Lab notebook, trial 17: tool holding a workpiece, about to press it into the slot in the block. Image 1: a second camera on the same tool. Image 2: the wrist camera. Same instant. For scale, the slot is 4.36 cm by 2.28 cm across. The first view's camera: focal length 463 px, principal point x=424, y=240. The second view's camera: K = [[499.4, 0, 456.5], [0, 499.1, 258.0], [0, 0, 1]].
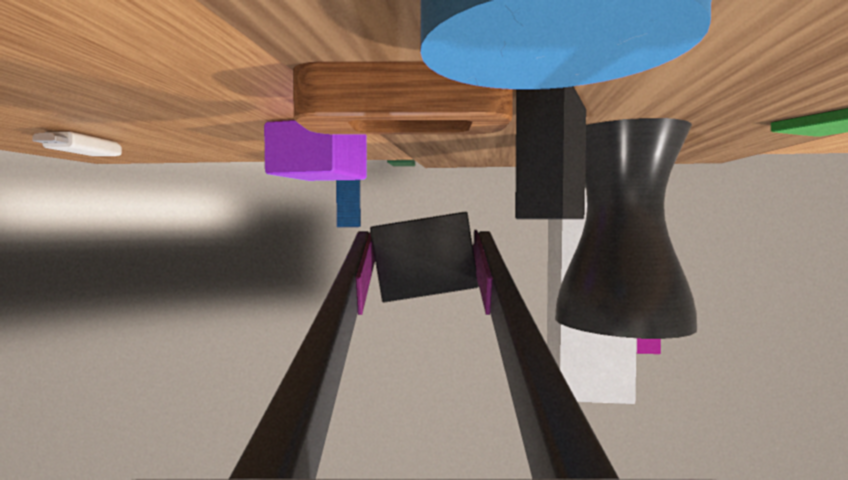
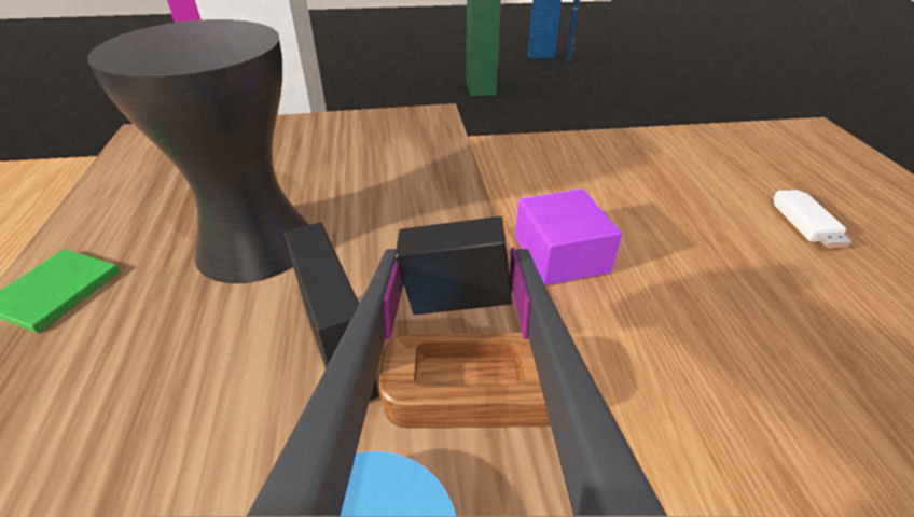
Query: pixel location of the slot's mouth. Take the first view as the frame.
x=411, y=126

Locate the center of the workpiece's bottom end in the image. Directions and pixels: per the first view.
x=418, y=218

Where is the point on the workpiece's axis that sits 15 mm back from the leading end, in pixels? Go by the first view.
x=424, y=257

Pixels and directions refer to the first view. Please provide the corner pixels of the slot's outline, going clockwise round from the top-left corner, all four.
x=345, y=120, x=473, y=119, x=468, y=132, x=356, y=132

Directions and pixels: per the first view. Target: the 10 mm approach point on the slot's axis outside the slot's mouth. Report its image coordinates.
x=411, y=154

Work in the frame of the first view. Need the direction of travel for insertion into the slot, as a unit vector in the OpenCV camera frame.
[0.00, -1.00, -0.04]

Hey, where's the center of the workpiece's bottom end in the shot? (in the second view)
x=462, y=295

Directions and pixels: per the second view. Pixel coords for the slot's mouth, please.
x=468, y=362

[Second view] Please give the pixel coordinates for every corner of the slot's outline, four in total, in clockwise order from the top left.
x=416, y=341, x=519, y=340, x=525, y=386, x=413, y=387

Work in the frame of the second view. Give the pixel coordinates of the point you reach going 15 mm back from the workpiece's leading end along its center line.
x=456, y=265

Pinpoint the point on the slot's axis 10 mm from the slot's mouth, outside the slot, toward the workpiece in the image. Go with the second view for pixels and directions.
x=469, y=347

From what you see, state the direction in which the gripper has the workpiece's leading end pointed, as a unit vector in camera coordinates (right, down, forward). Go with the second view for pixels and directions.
[0.16, 0.76, 0.63]

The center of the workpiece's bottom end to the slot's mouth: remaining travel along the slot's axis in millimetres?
34 mm

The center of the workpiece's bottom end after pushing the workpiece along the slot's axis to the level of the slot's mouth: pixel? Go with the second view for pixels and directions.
x=461, y=354

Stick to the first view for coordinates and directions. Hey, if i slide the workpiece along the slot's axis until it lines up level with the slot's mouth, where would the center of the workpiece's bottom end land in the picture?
x=418, y=128

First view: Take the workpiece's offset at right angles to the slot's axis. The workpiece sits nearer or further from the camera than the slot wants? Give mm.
Further, 4 mm.

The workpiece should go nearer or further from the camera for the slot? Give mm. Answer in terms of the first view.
Nearer, 4 mm.

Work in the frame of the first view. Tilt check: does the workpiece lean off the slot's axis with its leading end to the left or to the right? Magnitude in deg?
9° left

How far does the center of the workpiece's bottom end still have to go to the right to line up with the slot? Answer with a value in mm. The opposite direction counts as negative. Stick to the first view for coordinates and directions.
-3

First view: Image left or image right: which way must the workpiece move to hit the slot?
Image left
